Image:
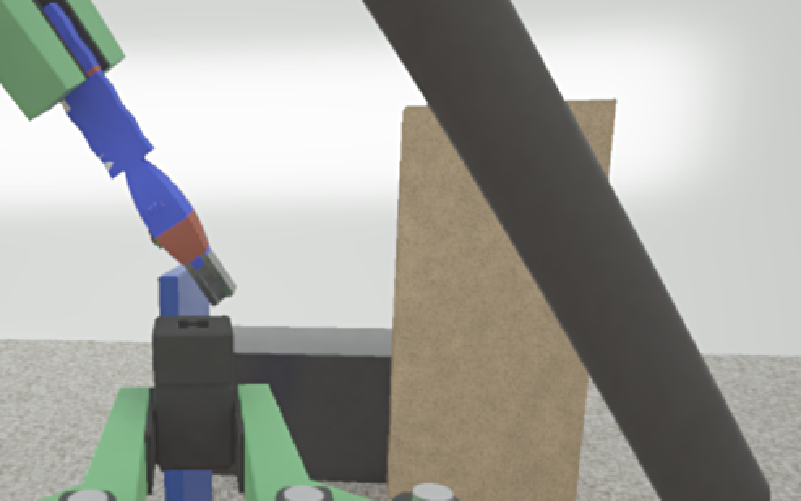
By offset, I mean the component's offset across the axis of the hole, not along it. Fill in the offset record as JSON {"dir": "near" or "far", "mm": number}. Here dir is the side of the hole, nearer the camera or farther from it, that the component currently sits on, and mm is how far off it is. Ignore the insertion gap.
{"dir": "far", "mm": 9.7}

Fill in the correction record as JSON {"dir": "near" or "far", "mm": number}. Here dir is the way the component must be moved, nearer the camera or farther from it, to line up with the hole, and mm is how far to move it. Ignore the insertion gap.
{"dir": "near", "mm": 9.7}

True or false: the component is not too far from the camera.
False

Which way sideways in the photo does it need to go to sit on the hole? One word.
left

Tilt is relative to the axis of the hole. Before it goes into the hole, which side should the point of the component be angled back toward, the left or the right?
It should be angled back toward the left.

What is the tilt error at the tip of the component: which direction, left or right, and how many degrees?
Right, 33°

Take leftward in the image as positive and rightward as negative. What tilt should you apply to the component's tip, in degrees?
33°
